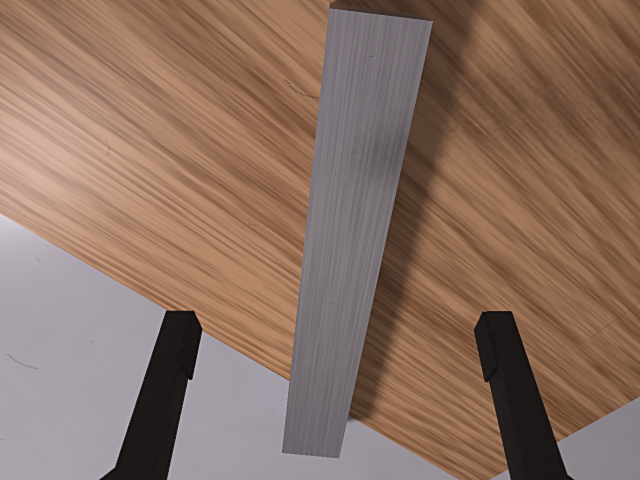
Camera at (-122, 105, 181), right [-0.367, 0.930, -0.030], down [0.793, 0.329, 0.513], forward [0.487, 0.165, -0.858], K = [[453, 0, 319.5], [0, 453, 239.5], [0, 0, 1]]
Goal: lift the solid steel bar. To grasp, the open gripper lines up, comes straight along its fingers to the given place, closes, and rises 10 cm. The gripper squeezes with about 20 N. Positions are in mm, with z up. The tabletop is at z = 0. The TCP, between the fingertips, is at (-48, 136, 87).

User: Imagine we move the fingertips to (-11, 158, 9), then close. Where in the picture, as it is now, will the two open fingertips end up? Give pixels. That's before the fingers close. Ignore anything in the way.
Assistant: (269, 278) and (431, 278)

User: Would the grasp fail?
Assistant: No

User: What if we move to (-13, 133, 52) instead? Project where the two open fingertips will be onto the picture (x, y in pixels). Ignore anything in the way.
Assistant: (193, 320) and (394, 321)

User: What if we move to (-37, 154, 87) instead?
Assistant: (249, 364) and (511, 366)

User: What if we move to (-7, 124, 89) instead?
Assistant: (127, 403) and (371, 406)

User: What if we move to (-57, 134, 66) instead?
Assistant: (216, 248) and (468, 247)
